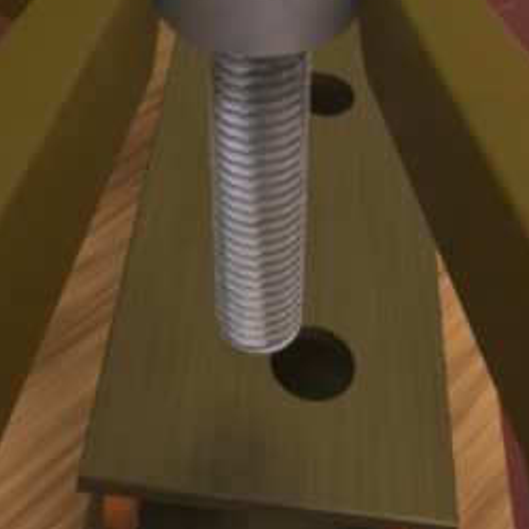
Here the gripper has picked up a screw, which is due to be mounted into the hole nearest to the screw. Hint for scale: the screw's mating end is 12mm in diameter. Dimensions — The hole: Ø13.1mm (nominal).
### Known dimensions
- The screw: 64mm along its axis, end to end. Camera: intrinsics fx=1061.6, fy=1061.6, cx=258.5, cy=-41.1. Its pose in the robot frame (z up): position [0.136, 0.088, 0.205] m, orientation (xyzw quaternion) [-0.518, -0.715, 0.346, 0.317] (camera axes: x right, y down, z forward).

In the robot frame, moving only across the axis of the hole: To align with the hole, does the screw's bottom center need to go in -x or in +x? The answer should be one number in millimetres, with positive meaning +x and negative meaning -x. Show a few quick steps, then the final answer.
Move right ≈ 8.7 mm, along [-0.10, 1.00, 0.00]
Move away from the camera ≈ 7.1 mm, along [-1.00, -0.10, 0.00]
x: 8.7 × -0.1 + 7.1 × -1.0 = -8.0 mm
Answer: -8.0
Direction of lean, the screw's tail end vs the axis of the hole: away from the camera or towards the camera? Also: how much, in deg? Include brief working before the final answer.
If it were straight, the screw would be seen about 37° from end-on
It's seen about 38° from end-on
Its tail end leans 38 - 37 = 1° away from the camera, so its bottom points towards the camera
Answer: 1 deg away
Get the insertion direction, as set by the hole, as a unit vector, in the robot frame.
[0.00, 0.00, -1.00]
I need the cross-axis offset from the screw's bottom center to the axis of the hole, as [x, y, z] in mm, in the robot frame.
[-7.9, 7.9, 0.0]
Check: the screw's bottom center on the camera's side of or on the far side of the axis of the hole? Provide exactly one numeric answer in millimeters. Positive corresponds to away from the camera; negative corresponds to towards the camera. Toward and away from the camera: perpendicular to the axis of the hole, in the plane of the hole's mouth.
-7.1
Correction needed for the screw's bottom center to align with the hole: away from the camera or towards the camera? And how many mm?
7.1 mm away
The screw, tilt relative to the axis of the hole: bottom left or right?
right
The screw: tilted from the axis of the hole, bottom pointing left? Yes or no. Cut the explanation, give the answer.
no
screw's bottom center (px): (259, 320)
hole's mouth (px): (312, 362)
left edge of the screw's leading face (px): (218, 314)
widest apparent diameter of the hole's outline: 87 px
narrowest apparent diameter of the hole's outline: 74 px
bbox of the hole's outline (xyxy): [269, 325, 355, 401]
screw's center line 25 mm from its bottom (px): (259, 189)
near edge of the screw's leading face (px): (251, 355)
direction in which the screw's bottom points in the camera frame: [0.00, 0.84, 0.54]
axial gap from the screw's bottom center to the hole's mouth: 16.6 mm
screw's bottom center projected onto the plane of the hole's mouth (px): (248, 391)
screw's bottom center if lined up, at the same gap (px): (326, 291)
